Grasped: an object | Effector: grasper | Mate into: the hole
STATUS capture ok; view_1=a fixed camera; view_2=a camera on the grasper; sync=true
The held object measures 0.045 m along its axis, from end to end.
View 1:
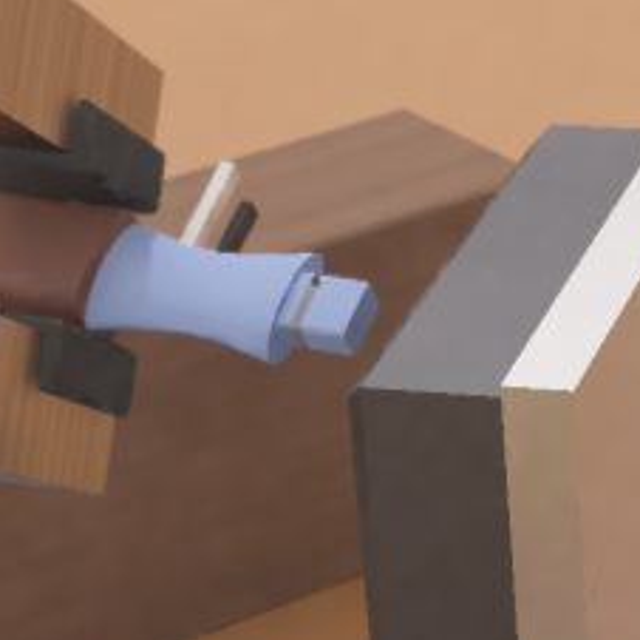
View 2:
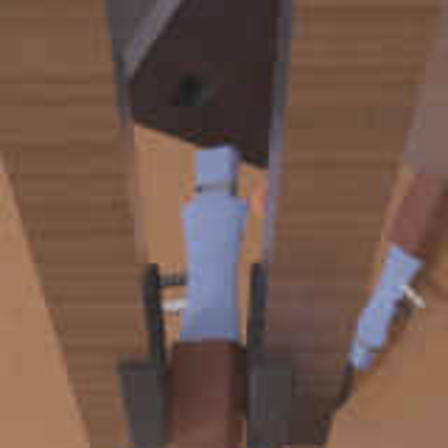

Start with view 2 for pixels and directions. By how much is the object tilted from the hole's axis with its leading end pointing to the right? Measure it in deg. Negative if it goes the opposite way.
7

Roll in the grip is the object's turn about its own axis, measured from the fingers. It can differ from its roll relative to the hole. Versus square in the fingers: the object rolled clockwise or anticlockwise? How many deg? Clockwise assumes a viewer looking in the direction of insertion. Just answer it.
anticlockwise, 27°

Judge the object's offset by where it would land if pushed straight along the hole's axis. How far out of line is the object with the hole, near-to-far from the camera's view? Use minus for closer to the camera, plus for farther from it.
-4.9 mm

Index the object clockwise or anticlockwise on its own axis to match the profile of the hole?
anticlockwise

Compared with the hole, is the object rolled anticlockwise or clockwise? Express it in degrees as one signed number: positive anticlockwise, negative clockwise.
-31

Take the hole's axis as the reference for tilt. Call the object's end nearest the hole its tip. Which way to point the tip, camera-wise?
Away from the camera.
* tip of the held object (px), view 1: (361, 319)
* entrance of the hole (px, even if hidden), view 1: (506, 294)
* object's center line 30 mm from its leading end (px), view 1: (86, 272)
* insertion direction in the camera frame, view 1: [0.96, 0.06, -0.27]
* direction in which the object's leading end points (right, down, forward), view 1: [0.89, 0.15, -0.44]
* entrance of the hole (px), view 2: (190, 94)
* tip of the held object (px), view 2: (218, 153)
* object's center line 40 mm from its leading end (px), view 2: (205, 434)
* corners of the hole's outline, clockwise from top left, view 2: (189, 74), (214, 84), (191, 113), (167, 104)
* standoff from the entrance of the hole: 11.9 mm
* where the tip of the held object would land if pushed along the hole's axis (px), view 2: (213, 69)
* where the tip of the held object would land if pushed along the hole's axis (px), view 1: (487, 327)
